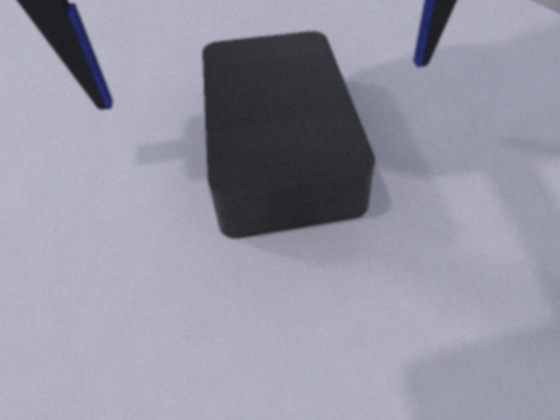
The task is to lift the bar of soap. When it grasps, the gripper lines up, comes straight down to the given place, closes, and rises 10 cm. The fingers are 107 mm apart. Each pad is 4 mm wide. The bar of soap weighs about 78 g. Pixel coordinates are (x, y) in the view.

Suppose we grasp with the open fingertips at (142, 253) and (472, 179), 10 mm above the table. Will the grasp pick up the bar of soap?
No.
